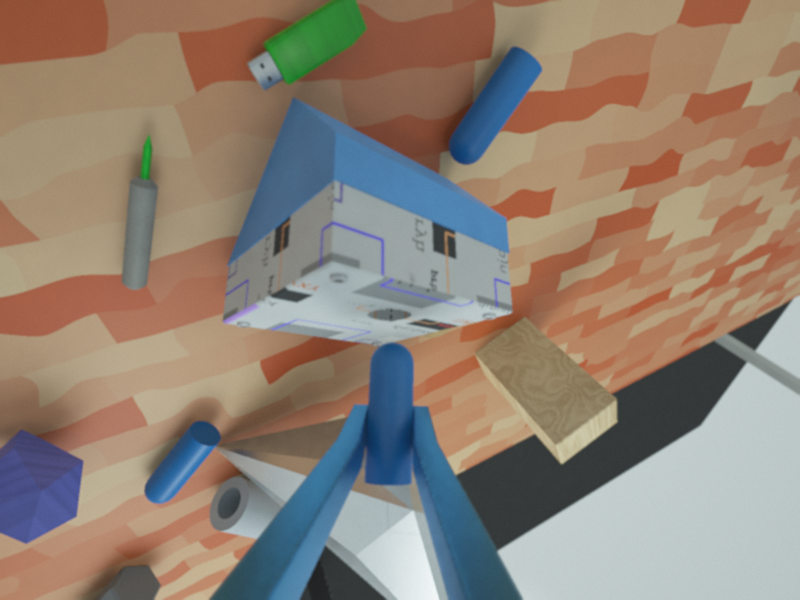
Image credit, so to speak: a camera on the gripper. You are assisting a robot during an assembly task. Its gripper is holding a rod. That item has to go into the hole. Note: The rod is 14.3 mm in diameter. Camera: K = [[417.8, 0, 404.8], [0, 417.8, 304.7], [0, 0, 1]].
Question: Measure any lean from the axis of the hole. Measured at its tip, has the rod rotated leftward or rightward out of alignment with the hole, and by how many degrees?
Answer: Rightward, 2.1°

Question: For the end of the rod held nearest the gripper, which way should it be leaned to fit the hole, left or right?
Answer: right

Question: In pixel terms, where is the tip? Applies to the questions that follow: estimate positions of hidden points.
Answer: [392, 343]

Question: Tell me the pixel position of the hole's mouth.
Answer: [389, 315]

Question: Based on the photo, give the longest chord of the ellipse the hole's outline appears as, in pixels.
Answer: 44 px

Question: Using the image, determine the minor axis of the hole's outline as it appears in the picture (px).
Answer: 11 px

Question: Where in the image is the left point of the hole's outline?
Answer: [367, 315]

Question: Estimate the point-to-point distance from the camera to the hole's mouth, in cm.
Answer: 13.9 cm

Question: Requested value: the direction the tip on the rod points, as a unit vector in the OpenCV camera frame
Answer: [0.02, -0.96, 0.28]

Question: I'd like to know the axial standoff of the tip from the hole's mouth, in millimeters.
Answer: 9.0 mm

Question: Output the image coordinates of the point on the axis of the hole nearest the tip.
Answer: [389, 342]

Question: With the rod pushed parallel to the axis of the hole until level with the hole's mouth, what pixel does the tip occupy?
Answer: [392, 316]

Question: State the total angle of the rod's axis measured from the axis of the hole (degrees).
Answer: 2.1°
